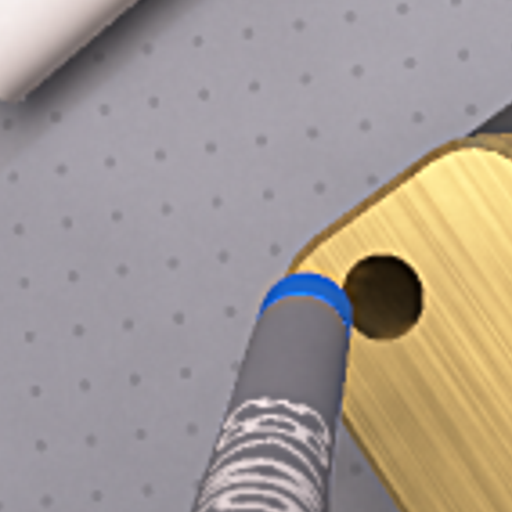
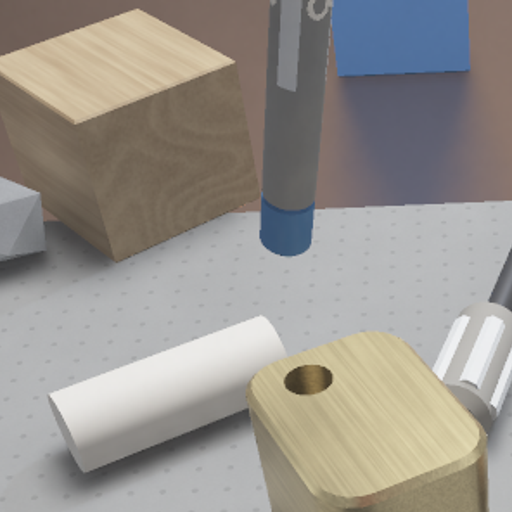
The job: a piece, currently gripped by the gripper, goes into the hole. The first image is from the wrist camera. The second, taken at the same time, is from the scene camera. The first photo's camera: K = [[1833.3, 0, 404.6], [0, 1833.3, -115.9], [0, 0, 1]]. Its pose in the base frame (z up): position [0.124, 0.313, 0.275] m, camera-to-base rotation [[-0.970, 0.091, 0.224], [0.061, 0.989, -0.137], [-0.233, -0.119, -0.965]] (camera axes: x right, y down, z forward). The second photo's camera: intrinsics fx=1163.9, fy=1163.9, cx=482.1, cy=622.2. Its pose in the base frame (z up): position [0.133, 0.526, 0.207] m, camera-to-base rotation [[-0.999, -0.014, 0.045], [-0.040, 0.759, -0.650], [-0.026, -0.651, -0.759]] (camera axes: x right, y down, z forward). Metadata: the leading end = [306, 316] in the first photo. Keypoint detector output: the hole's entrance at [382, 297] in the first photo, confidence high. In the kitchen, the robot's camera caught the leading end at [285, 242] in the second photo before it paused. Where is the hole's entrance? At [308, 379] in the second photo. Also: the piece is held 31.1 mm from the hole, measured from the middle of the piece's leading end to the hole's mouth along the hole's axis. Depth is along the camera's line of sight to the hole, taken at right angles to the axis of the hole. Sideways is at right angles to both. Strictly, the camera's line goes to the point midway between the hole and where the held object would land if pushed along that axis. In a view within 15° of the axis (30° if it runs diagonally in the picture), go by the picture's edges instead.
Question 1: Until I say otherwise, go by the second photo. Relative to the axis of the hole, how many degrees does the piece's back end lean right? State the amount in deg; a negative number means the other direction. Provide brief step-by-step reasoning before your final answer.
Leading end at [285, 242]
30 mm back along its center line: [294, 100]
If it were straight, that would be at [258, 82]
The difference has a component of 33.2 px right
At about 6.0 px/mm, that's 33.2 / 6.0 = 5.5 mm
Its back end leans asin(5.5 / 30) = 11° that way, so its leading end points left
So: 11

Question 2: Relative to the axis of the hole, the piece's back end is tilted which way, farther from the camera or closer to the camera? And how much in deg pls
closer, 11°

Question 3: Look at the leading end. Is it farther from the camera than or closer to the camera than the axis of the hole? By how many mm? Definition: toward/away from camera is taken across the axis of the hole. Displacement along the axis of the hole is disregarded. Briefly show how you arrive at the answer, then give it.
The second photo: leading end at [285, 242], hole at [308, 379]
The first photo: leading end at [306, 316], hole at [382, 297]
Let g be the gap along the axis, d the offset away from the second photo's camera, and s the offset to the right in the second photo
s ≈ 0.0 mm
In the second photo it looks 25.5 mm out along the axis: 0.8 g + 0.6 d = 25.5
In the first photo it looks -1.1 mm across the axis (down is positive): -1.0 d + 0.08 s = -1.1
Solving: g = 31.0 mm, d = 1.1 mm
So: farther, 1.1 mm
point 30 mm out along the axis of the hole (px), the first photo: [311, 325]
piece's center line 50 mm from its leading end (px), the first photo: [271, 470]
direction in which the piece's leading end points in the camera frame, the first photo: [0.00, 0.00, 1.00]
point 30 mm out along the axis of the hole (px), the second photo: [286, 250]
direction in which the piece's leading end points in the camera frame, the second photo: [-0.19, 0.52, 0.83]
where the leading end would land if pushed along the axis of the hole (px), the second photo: [308, 376]
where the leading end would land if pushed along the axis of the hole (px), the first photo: [380, 288]

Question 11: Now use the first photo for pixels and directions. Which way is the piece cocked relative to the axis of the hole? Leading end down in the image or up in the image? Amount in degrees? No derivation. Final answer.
up, 11°
